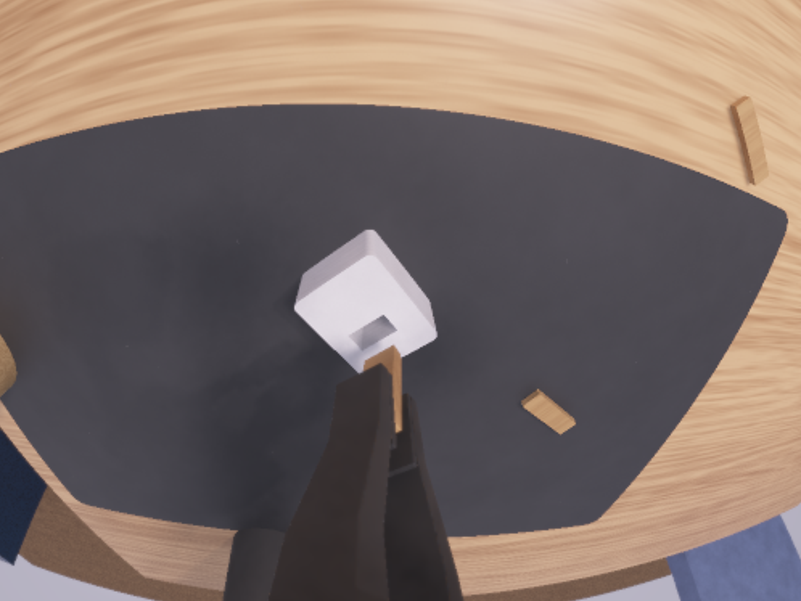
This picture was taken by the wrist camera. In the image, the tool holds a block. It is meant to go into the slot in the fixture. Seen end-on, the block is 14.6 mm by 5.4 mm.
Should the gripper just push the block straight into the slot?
Not yet. Tilt the block's back end 3° right and 13° farther from the camera, pivoting on its tip. Turn it 2° counterclockwise, as seen from its back end. Shift the block 4 mm left and 3 mm farther from the camera. Then slide it straight in.
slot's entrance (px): (372, 333)
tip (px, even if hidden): (382, 356)
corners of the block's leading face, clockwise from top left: (366, 360), (393, 345), (399, 353), (371, 368)
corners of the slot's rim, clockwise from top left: (347, 335), (383, 314), (397, 330), (362, 350)
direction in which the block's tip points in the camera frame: [0.06, -0.44, 0.89]
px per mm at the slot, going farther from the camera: 1.7
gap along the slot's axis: 21 mm
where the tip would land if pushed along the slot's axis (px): (381, 327)
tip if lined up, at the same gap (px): (373, 362)
